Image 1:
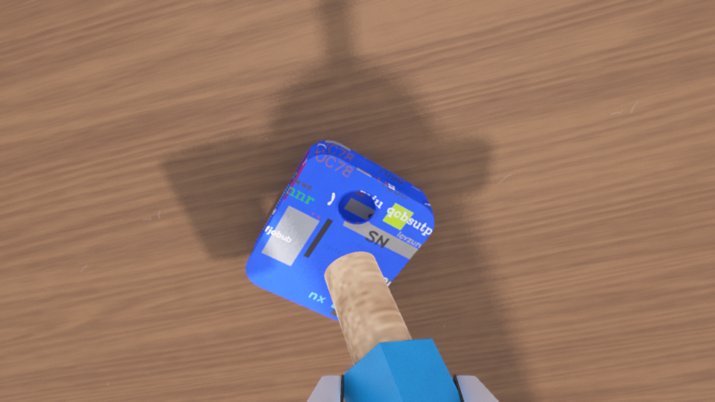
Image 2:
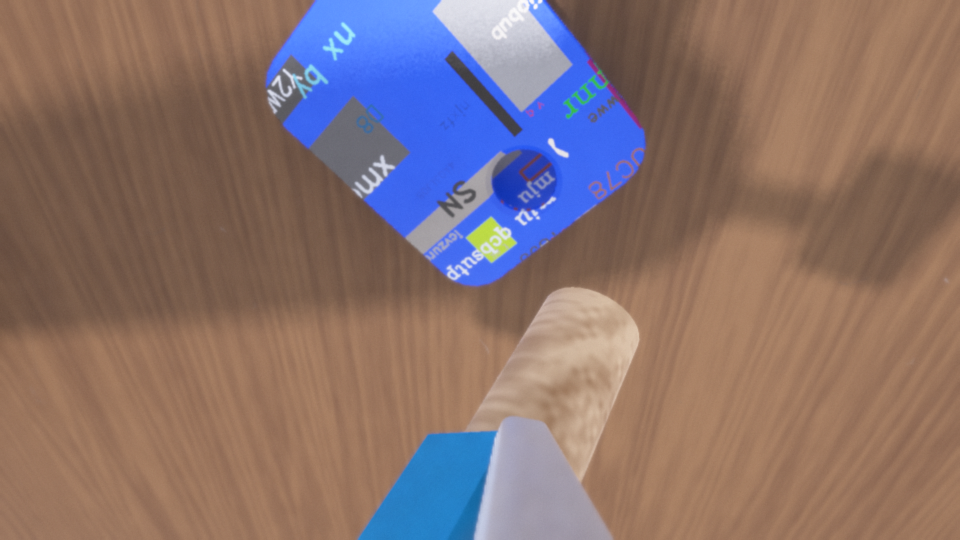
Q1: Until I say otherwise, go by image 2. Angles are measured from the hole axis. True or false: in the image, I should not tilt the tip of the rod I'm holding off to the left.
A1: False
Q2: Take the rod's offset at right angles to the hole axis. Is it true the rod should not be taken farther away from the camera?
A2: Yes
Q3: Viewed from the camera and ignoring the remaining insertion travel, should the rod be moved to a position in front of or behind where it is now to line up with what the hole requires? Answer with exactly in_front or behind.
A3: in_front
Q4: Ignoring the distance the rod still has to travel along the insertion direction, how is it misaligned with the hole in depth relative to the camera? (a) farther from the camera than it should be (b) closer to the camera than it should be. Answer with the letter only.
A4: a
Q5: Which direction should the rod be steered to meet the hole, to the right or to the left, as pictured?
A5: It should be steered to the left.
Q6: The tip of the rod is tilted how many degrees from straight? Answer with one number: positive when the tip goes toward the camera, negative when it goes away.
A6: +13°
